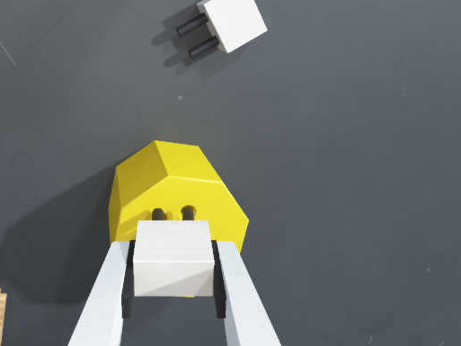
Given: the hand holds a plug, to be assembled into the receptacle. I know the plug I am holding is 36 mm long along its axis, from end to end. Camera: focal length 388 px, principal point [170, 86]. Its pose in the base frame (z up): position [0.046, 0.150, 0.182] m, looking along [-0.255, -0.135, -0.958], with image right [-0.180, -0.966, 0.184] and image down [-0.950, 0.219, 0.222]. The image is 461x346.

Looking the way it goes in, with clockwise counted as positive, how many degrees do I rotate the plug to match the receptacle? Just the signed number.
-10
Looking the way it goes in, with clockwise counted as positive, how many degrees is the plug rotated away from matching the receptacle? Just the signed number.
+10
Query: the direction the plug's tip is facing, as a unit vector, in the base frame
[-0.01, -0.19, -0.98]
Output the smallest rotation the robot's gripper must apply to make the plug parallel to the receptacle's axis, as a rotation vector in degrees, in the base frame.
[11, 0, 0]
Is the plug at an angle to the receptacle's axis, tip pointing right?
yes
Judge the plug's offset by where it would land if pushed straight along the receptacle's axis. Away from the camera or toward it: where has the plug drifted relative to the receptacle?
Toward it
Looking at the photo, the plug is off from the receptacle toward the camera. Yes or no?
Yes
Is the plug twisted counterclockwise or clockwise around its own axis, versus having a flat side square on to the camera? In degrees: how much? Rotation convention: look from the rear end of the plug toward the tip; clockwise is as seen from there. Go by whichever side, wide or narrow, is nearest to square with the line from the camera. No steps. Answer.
1° clockwise
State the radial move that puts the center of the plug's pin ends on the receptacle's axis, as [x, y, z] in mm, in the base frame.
[-4.2, -0.4, 0.0]
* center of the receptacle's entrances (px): [173, 216]
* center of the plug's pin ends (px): [172, 213]
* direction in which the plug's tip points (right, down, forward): [0.00, -0.25, 0.97]
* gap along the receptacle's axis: 3.8 mm
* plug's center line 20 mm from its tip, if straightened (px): [183, 243]
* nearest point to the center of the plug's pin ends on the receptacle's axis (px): [175, 221]
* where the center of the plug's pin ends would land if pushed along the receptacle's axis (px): [171, 208]
